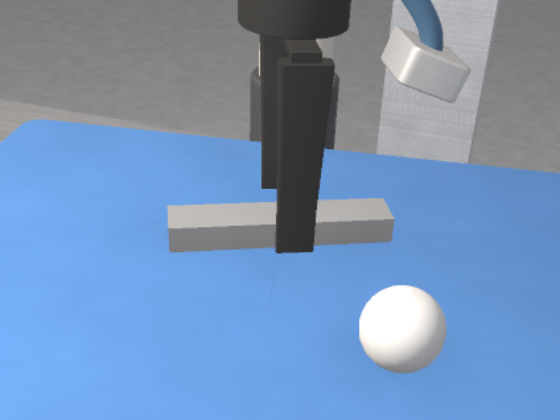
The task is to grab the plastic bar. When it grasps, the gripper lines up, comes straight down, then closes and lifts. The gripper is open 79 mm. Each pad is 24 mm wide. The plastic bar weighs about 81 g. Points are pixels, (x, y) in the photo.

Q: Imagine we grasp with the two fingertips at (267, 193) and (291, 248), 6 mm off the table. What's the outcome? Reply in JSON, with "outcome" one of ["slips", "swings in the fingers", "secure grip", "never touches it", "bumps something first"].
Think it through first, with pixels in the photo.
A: Way in: clear.
The fingers overlap it by 13 mm from their tips.
Width at the pads: 31 mm
Once gripped, the pads press on it head-on.
Weight: about 81 g
Center of mass: (280, 224), 1 mm horizontally from the middle of where it's gripped
The pads can hold that.
Answer: {"outcome": "secure grip"}
